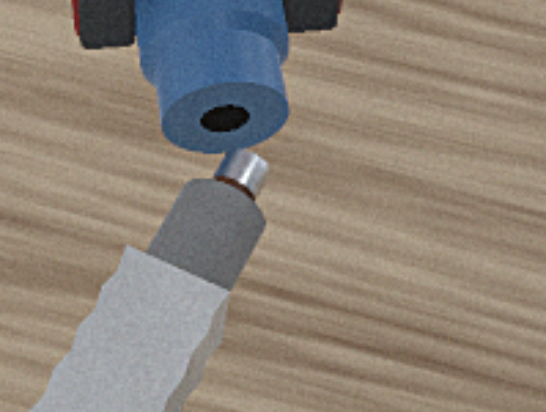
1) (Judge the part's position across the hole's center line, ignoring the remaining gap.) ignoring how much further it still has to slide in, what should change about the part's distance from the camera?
make it farther
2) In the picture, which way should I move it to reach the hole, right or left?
left
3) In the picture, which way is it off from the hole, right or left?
right
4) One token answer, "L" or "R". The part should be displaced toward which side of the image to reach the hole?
L
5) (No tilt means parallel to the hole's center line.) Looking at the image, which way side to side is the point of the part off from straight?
Right
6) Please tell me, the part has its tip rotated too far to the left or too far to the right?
Too far to the right.
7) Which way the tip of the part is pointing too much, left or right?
It points too much to the right.
